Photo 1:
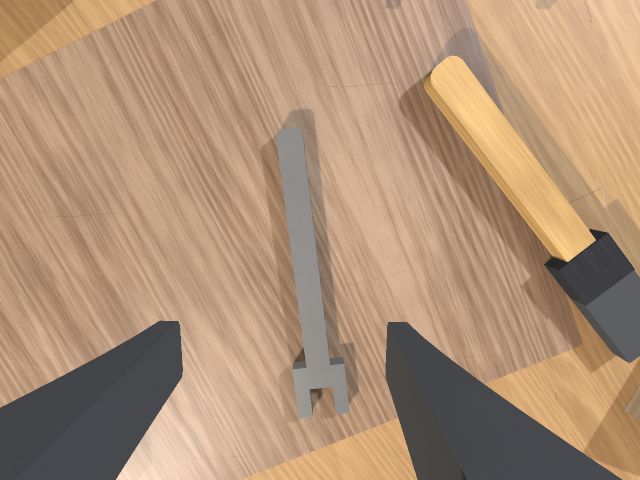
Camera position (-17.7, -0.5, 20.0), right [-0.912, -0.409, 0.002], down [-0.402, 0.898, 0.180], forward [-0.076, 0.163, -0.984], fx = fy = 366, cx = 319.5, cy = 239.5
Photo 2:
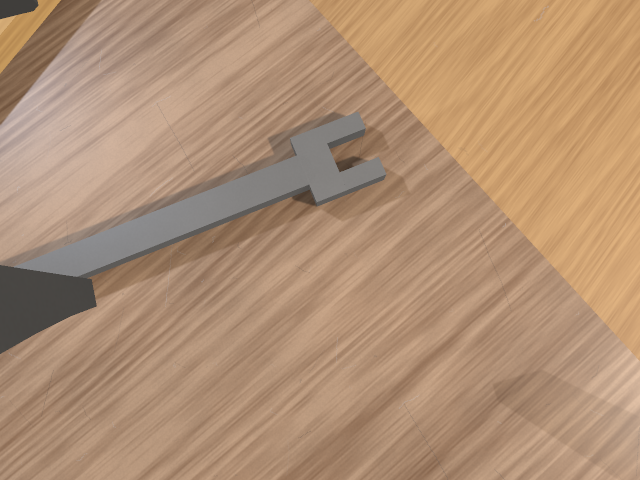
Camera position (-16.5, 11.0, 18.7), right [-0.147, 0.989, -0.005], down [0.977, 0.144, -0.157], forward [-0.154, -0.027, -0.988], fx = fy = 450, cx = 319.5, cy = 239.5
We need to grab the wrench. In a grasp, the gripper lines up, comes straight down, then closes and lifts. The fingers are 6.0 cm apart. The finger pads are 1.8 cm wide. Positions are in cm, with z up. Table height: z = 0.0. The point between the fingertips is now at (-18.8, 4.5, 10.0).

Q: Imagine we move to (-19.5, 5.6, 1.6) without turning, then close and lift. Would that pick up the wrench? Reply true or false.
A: false

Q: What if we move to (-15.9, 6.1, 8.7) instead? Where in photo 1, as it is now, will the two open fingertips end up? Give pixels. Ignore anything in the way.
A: (93, 335) and (276, 336)

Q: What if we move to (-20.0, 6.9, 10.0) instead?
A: (191, 428) and (387, 429)

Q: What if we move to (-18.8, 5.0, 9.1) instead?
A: (187, 345) and (375, 346)

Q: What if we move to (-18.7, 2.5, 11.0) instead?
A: (190, 297) and (423, 299)

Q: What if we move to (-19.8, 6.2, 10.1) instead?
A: (192, 408) and (393, 409)

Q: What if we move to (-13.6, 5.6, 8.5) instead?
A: (34, 291) and (219, 292)

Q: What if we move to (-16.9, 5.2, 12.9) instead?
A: (36, 404) and (318, 405)

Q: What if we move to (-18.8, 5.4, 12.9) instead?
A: (118, 443) and (393, 444)
